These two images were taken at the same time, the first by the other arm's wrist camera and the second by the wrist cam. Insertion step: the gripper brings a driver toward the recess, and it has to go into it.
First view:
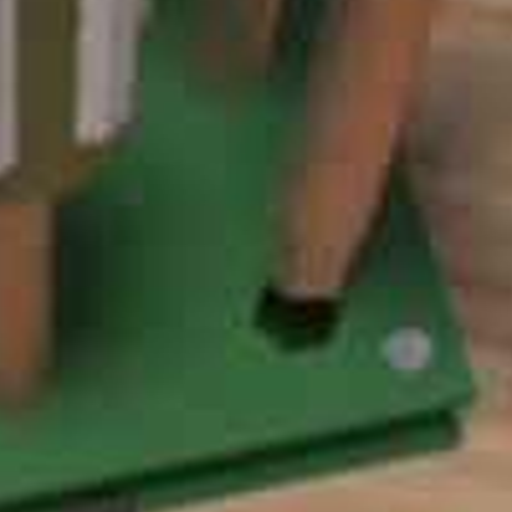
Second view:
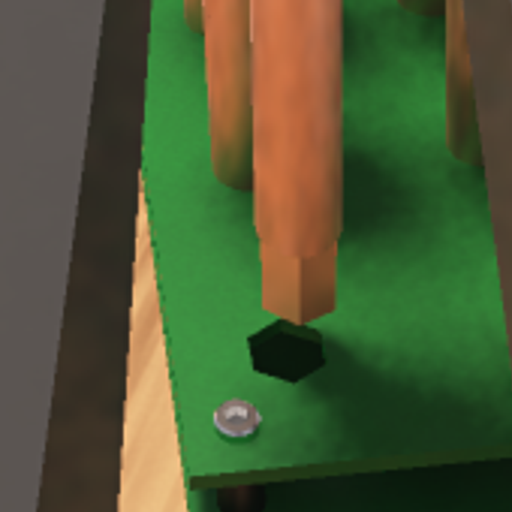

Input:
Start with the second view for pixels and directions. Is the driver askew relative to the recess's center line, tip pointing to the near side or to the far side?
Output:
far side

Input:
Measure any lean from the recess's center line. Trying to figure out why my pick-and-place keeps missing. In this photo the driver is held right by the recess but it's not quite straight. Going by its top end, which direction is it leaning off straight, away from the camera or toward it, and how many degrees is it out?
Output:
Toward the camera, 4°

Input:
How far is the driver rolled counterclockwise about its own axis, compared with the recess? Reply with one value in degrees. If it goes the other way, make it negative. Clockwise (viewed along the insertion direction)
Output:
-8

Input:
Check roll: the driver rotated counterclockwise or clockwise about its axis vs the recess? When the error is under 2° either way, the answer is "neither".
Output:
clockwise

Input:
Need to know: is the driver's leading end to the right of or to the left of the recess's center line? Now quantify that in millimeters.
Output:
right, 1.4 mm
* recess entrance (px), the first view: (297, 314)
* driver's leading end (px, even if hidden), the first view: (305, 263)
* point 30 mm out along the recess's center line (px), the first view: (326, 161)
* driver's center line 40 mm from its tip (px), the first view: (376, 30)
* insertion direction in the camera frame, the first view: [0.00, 0.37, 0.93]
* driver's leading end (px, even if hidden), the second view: (298, 295)
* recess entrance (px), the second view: (287, 350)
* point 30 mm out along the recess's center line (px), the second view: (277, 119)
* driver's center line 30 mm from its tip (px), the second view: (296, 71)
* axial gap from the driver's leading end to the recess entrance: 7.7 mm
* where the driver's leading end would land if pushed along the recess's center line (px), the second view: (301, 352)
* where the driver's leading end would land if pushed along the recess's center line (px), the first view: (298, 300)

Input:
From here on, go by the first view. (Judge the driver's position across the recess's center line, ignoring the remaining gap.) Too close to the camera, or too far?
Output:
Too far.

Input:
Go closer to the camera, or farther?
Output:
Closer.
